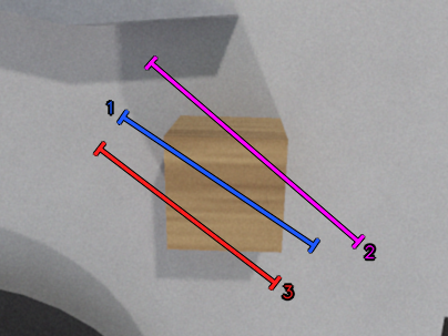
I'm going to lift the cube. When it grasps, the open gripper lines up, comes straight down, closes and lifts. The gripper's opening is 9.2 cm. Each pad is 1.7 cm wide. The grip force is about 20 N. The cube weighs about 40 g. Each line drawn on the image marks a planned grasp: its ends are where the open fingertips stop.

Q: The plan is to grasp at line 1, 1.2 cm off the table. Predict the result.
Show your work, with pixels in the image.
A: Open fingertips: (122, 117) and (313, 245)
Way in: clear.
The fingers overlap it by 2.8 cm from their tips.
Width at the pads: 5.4 cm
Once gripped, the pads press on it about 10° from head-on.
Weight: about 40 g
Center of mass: (227, 179), 0.6 cm horizontally from the middle of where it's gripped
The pads can hold that.
Answer: It's held firmly, and lifts cleanly.
